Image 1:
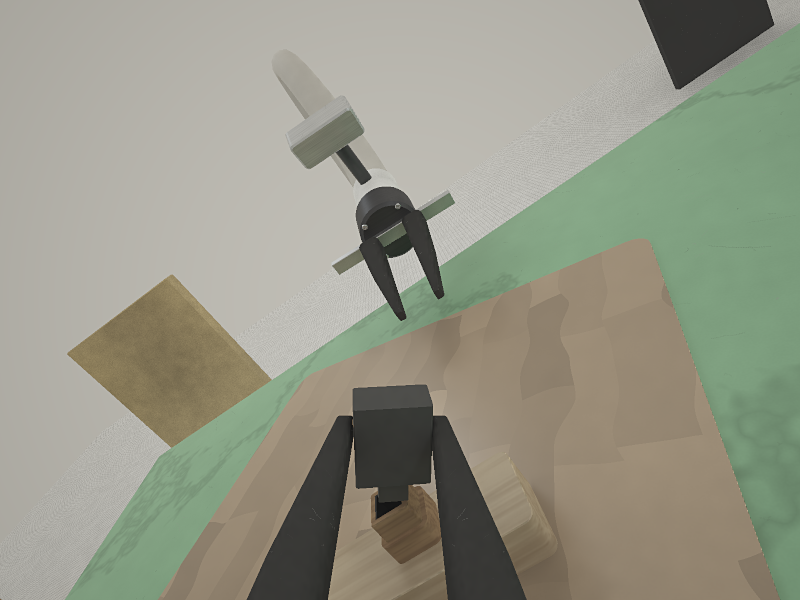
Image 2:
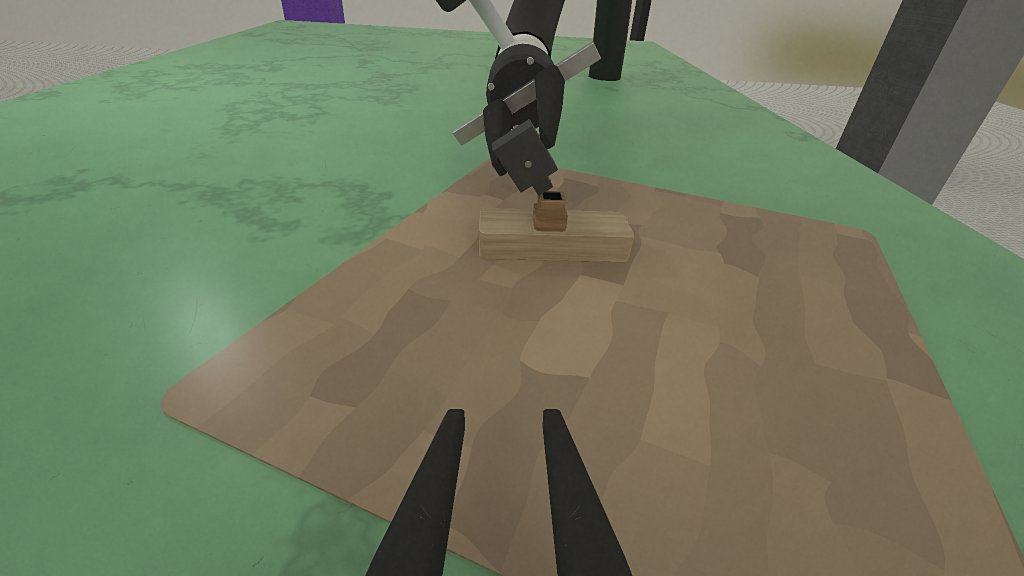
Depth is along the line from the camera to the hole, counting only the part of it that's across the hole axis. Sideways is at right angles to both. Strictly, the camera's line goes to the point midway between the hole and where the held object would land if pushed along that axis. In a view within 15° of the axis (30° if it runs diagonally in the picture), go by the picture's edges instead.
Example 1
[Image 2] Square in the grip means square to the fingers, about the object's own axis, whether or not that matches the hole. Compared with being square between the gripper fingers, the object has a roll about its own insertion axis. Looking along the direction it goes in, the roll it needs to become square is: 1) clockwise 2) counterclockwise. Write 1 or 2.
1

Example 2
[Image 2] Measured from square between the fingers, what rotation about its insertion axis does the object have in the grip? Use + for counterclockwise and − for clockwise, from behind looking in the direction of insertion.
6°

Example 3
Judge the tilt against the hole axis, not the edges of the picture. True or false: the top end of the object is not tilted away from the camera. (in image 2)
True

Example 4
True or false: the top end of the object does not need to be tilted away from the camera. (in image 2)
False

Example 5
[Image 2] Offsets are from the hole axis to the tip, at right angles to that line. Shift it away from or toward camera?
Toward

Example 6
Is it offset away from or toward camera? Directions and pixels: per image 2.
Away

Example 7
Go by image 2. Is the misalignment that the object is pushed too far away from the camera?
Yes

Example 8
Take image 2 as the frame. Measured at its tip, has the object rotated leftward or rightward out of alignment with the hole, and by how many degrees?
Rightward, 34°

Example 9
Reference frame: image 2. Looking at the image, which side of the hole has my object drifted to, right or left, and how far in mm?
Left, 4.7 mm

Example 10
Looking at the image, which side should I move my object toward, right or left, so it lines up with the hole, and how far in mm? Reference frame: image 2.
Right, 4.7 mm

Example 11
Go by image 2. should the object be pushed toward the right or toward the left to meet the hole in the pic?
toward the right
